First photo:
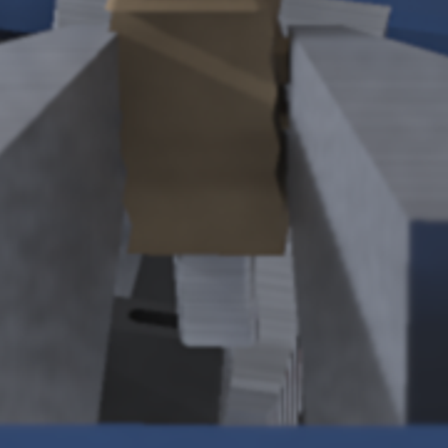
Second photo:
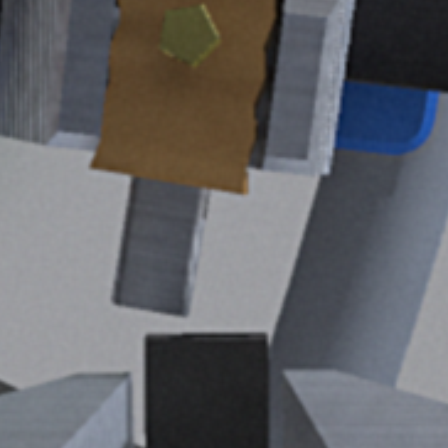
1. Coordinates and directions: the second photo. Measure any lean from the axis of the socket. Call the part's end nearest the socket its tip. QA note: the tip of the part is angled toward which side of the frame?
Left
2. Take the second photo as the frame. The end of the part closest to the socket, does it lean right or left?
It leans left.
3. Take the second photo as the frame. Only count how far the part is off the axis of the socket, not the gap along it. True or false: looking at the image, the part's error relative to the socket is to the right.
False
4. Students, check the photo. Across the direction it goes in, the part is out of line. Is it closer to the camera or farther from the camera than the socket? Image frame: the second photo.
Farther
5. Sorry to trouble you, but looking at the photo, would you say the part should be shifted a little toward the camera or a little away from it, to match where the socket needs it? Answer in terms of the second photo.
toward
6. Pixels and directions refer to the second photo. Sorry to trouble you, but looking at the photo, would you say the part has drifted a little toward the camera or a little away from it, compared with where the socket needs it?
away
